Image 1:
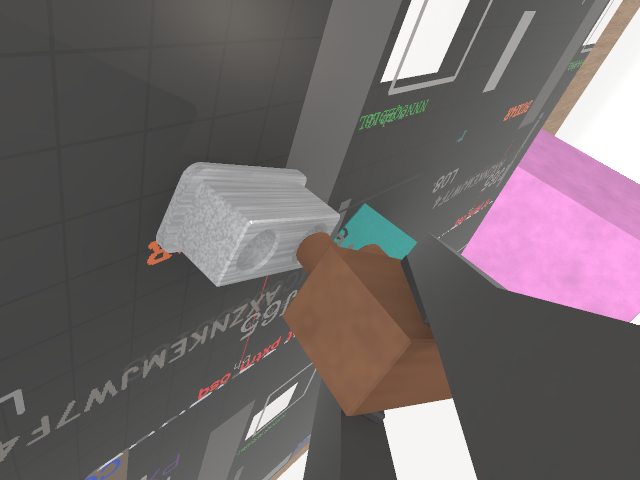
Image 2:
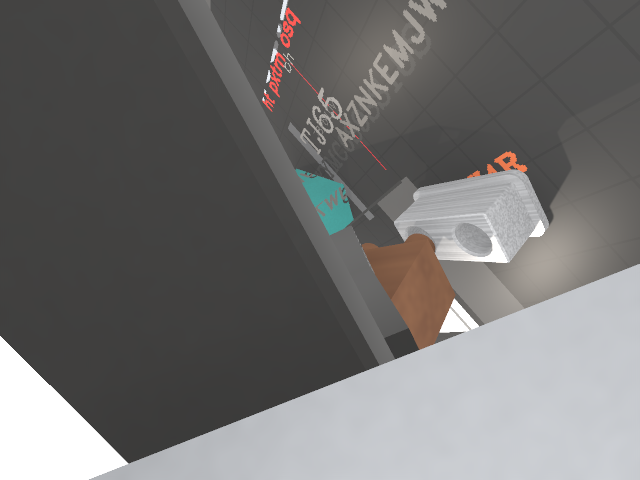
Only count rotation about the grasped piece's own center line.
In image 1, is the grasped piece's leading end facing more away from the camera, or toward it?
Away
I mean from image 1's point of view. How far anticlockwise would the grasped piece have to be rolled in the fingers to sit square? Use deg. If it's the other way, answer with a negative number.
-4
